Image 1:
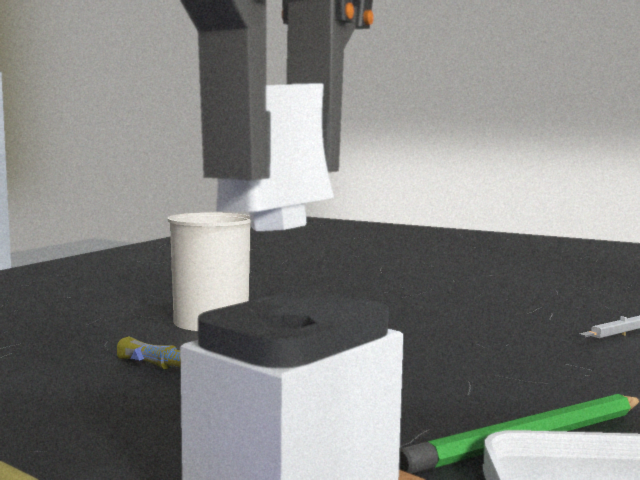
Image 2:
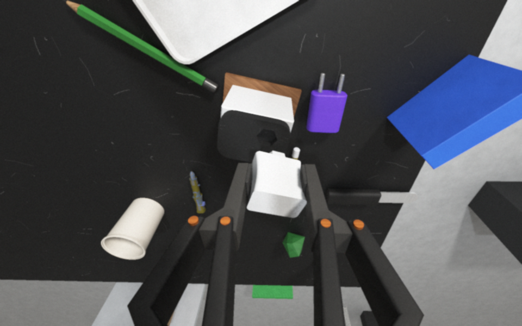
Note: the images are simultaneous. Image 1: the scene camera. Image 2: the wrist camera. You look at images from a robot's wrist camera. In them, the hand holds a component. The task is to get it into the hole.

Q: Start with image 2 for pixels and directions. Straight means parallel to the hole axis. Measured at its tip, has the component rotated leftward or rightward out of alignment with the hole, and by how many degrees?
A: Leftward, 3°

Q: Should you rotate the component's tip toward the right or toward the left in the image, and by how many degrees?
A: Toward the right, 3°

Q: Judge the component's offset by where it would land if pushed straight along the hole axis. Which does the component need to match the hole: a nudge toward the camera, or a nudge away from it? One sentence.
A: It needs a nudge away from the camera.

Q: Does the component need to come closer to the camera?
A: No.

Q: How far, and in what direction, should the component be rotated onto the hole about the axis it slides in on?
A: 6 degrees counterclockwise

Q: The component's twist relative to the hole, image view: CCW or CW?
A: CW

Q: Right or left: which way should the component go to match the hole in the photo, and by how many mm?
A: Left, 7 mm

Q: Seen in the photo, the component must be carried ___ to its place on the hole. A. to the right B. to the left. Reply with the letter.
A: B

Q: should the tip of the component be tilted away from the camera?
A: yes

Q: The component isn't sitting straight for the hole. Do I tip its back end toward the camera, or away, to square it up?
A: Toward
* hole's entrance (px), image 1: x=289, y=321
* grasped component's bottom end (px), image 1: x=278, y=226
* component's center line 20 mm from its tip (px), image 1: x=271, y=159
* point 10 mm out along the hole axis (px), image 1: x=289, y=290
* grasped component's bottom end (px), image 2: x=275, y=159
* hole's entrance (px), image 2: x=266, y=138
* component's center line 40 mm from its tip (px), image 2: x=276, y=204
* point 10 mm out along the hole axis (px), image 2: x=266, y=144
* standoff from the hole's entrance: 31 mm
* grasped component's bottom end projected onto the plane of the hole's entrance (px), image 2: x=275, y=137
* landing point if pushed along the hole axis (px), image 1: x=277, y=326

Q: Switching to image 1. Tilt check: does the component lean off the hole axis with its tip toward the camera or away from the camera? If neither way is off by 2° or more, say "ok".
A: ok

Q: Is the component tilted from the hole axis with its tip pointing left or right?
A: right
